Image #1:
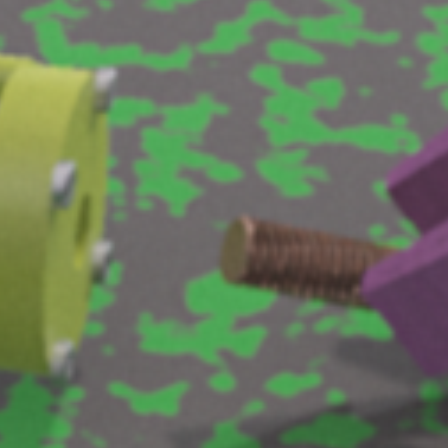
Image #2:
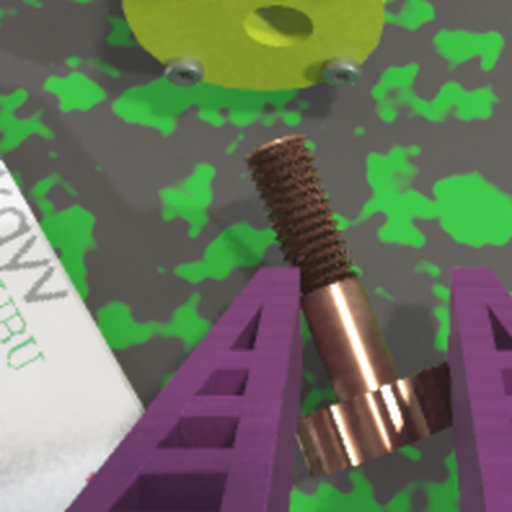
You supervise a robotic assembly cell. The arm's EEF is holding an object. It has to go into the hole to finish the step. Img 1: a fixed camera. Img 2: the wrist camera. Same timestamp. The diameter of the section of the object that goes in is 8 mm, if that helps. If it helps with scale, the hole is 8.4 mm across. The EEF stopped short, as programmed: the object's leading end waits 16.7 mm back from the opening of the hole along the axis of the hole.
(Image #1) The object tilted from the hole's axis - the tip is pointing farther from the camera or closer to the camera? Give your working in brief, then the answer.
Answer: If it were straight, the object would be seen about 83° from end-on
It's seen about 112° from end-on
Its tail end leans 112 - 83 = 29° farther from the camera, so its tip points closer to the camera
Answer: Closer
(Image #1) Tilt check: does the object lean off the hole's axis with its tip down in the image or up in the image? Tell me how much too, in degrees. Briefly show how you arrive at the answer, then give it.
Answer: Tip at (232, 250)
10 mm back along its center line: (316, 266)
If it were straight, that would be at (324, 262)
The difference has a component of 5.2 px down in the image
At about 9.18 px/mm, that's 5.2 / 9.18 = 0.6 mm
Its tail end leans asin(0.6 / 10) = 3° that way, so its tip points up in the image
Answer: Up, 3°
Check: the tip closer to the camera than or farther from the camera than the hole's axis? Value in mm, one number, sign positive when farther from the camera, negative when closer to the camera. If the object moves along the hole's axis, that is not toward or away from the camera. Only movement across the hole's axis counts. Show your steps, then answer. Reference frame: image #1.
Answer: Image #1: tip at (232, 250), hole at (82, 230)
Image #2: tip at (274, 146), hole at (279, 26)
Let g be the gap along the axis, d the offset away from image #1's camera, and s the offset downward in image #1
s ≈ 0.0 mm
In image #1 it looks 16.5 mm out along the axis: 0.98 g + 0.18 d = 16.5
In image #2 it looks 0.0 mm across the axis (right is positive): 0.88 d - 0.47 s = 0.0
Solving: g = 16.8 mm, d = 0.0 mm
Answer: 0.0
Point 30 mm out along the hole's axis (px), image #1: (354, 266)
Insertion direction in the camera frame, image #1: [-0.97, -0.13, 0.20]
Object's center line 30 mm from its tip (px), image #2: (367, 387)
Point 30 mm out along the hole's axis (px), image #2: (270, 250)
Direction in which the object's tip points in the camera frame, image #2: [-0.36, -0.93, 0.06]
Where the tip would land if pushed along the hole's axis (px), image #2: (279, 26)
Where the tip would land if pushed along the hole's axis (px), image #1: (82, 230)
